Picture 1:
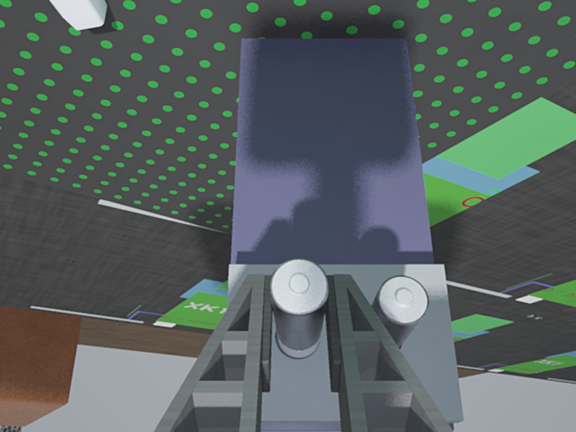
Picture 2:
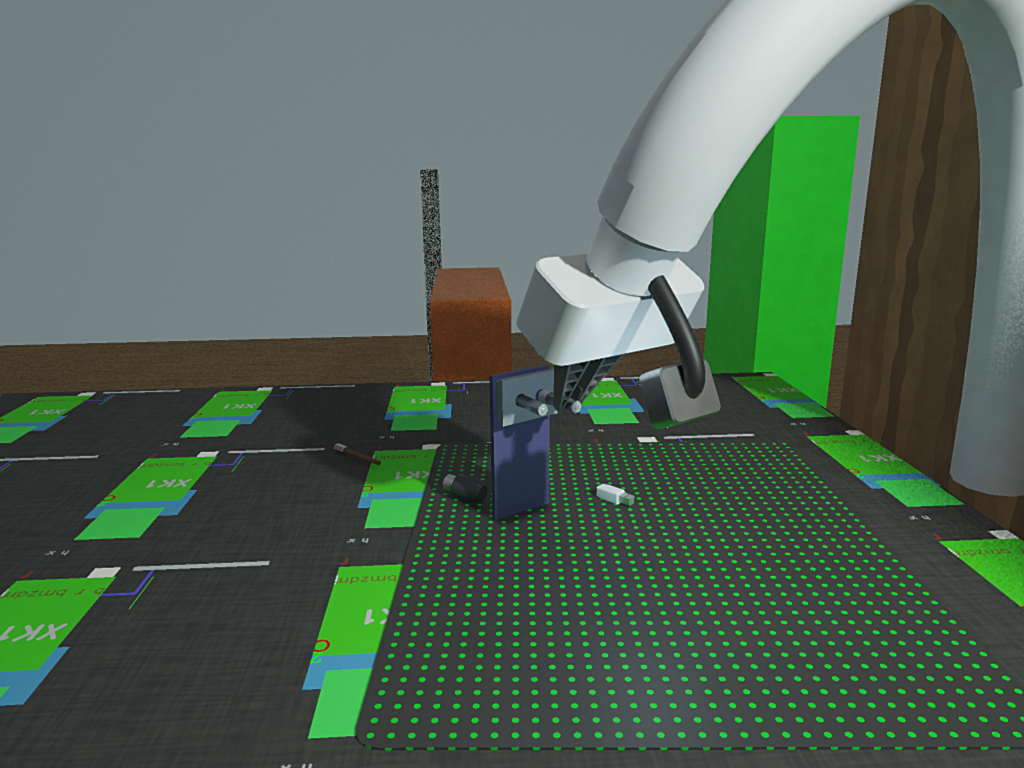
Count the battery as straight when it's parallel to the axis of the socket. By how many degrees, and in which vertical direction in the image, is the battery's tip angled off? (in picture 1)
2° up
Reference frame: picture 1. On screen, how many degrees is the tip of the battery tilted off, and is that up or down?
2°, up
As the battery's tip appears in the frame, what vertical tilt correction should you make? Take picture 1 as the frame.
Tip tilted down
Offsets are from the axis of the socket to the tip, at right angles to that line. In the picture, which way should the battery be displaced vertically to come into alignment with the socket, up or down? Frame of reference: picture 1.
Up
